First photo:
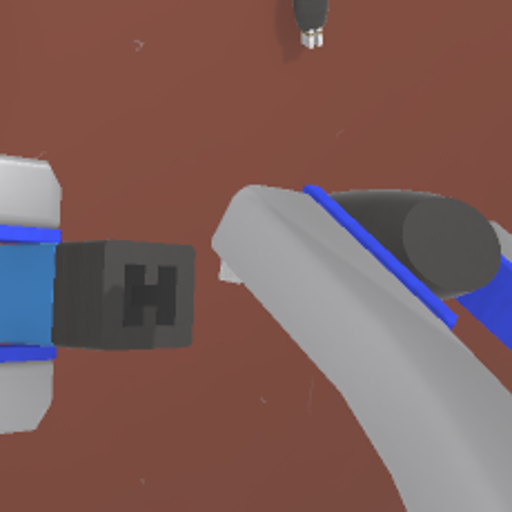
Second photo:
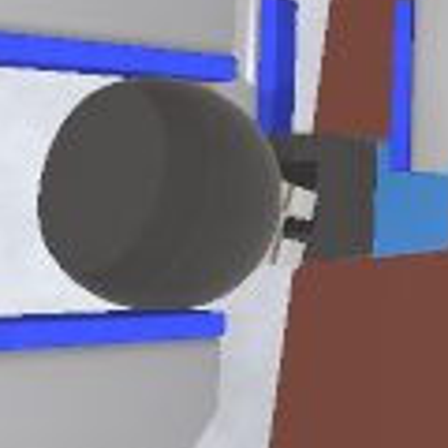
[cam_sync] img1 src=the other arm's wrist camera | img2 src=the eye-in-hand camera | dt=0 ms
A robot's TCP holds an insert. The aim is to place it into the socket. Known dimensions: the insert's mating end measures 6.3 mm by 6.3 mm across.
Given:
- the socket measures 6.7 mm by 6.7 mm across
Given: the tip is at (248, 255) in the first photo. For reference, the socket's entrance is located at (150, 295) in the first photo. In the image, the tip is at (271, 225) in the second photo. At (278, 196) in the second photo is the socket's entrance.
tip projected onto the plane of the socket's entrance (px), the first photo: (170, 257)
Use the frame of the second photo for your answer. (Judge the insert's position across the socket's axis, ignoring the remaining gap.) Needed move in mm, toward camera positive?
-4.2 mm
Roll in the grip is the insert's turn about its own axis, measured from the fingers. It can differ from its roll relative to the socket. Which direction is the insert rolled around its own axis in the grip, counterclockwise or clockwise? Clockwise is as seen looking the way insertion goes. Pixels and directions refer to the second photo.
clockwise
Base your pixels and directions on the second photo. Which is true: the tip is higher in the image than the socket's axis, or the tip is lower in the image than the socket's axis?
lower
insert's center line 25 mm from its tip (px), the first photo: (423, 246)
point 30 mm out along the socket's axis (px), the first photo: (358, 298)
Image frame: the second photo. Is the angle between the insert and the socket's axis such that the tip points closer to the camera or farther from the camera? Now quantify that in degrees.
0°
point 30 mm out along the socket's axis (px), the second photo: (115, 192)
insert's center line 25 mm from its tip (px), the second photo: (128, 184)
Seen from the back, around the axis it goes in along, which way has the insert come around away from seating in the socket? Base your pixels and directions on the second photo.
Clockwise
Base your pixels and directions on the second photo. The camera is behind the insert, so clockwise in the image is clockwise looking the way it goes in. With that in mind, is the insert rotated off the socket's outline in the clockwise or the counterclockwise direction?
It's rotated off in the clockwise direction.
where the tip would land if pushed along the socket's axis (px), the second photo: (325, 223)
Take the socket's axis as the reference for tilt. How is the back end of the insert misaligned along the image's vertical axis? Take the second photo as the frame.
Tilted up
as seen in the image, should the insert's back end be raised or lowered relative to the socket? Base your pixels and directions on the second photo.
it should be lowered.
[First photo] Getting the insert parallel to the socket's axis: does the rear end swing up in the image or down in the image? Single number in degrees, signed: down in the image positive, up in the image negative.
0
